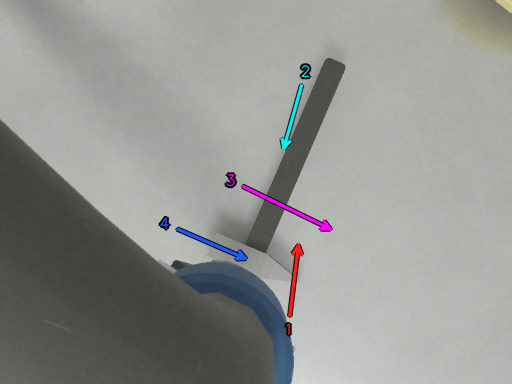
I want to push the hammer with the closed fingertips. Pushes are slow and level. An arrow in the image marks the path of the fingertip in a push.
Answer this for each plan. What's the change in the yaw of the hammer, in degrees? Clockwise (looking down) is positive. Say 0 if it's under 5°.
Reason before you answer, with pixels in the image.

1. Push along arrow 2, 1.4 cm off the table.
Center of mass: [253, 245]
Path: [301, 85] to [283, 147]
Looking along the push, its line passes 0.2 cm left of the center of mass.
That leaves almost no lever to turn it.
Answer: 0
